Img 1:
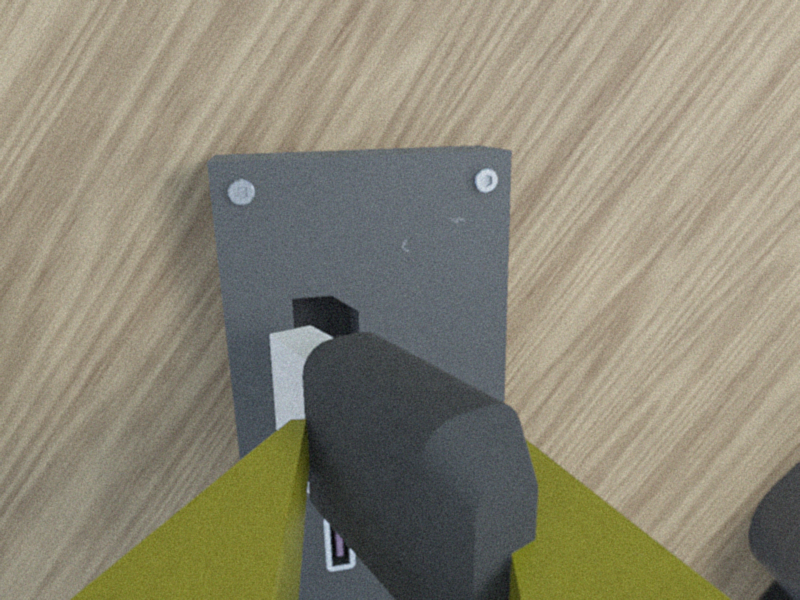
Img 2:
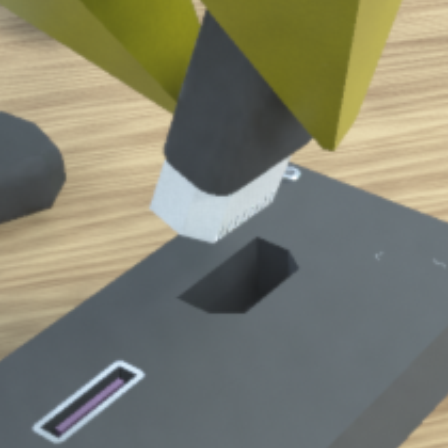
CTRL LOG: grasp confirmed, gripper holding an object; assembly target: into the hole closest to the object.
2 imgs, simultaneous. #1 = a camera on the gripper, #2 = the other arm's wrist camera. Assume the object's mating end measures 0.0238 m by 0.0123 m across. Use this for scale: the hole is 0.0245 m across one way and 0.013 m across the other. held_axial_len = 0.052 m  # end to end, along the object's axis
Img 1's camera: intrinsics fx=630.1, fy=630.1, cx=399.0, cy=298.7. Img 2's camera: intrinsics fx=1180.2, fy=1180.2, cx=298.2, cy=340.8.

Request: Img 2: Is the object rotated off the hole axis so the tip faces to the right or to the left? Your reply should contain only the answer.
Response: Left
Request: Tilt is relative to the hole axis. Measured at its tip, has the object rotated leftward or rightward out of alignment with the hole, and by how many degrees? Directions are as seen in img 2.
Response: Leftward, 16.4°
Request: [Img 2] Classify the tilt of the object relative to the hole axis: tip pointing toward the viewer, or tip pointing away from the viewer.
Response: Away
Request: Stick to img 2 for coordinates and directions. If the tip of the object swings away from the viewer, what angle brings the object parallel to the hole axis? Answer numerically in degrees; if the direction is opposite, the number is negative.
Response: -13.8
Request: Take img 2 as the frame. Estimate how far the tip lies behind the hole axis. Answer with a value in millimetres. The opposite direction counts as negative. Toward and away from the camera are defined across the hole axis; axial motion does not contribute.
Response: 3
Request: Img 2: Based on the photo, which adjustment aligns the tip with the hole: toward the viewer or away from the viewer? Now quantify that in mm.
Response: 3 mm toward
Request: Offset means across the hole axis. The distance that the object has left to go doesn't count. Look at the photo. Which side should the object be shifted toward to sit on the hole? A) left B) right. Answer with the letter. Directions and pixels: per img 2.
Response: B
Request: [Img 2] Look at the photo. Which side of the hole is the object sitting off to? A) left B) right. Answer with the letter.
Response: A
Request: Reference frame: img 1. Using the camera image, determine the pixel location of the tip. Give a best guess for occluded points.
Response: x=306, y=390
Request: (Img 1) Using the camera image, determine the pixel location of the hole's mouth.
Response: x=328, y=353
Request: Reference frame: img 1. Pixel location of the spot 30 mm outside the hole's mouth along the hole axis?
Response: x=347, y=423
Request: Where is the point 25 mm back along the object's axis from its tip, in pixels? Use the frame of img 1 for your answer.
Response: x=379, y=449
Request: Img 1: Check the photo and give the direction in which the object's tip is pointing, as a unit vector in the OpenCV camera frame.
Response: [-0.55, -0.23, 0.81]
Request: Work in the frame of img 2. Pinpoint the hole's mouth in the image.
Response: x=245, y=278
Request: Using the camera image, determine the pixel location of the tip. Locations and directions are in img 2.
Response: x=218, y=201
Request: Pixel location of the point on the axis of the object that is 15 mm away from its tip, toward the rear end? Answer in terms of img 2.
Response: x=239, y=143
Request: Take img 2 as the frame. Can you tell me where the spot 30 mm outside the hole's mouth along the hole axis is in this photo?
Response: x=241, y=138
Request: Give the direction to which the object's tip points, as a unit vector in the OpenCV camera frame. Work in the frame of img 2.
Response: [-0.30, 0.58, 0.76]
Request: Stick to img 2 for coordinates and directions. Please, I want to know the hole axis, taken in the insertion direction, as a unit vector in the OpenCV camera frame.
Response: [-0.01, 0.77, 0.64]
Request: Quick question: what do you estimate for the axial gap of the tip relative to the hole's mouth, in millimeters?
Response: 15
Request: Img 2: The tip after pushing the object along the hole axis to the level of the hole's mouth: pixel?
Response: x=221, y=269
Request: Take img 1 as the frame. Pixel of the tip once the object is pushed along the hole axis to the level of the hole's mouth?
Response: x=301, y=358
